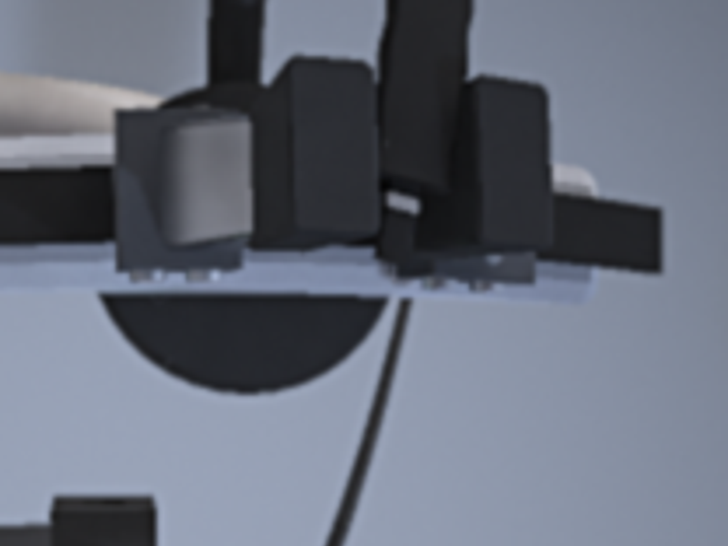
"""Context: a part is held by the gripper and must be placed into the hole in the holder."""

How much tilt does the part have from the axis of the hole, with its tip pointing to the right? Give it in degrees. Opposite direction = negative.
-11
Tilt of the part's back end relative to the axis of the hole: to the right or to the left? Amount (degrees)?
Right, 11°
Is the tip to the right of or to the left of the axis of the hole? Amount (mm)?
Right, 29.2 mm
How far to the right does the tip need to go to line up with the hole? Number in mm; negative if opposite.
-29.2
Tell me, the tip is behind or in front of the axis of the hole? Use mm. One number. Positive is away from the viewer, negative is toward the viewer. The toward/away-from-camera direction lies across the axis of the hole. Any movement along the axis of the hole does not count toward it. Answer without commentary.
7.9
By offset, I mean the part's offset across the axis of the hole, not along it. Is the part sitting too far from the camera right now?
Yes
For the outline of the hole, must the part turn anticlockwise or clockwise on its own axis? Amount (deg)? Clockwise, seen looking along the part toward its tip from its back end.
Unclear from this view: somewhere between 29° clockwise and 15° anticlockwise. I'd look again from closer, or from another side.
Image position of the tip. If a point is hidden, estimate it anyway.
[391, 263]
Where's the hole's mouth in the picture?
[103, 502]
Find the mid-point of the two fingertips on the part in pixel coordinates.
[429, 151]
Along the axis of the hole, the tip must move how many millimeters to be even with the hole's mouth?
24.4 mm
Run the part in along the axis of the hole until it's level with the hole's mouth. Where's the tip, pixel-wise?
[384, 493]
